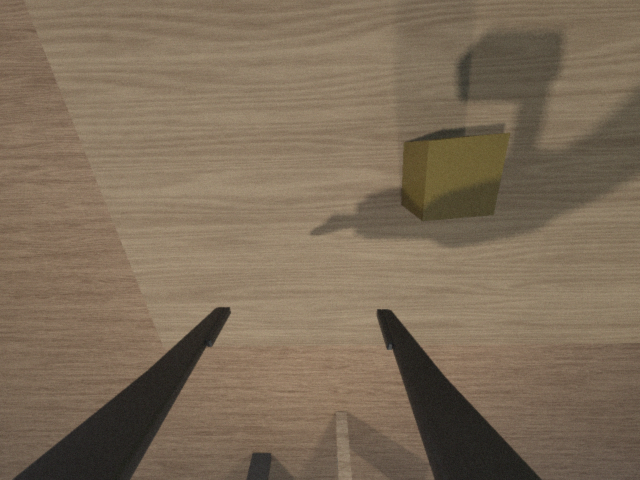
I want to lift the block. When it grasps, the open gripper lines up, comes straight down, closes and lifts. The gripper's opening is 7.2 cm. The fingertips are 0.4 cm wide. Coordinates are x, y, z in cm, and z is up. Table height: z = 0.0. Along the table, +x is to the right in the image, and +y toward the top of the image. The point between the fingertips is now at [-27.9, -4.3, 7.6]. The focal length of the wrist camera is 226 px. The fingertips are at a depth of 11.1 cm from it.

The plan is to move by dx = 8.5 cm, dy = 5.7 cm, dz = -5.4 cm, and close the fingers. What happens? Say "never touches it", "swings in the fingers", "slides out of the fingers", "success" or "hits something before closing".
success

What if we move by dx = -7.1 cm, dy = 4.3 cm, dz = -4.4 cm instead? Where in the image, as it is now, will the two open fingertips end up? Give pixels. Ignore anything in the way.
[131, 202] and [249, 203]

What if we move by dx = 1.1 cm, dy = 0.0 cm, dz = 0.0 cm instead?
[253, 309] and [399, 311]

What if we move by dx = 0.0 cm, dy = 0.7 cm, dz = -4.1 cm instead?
[253, 259] and [363, 260]

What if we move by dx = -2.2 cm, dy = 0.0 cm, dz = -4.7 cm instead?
[225, 264] and [330, 265]
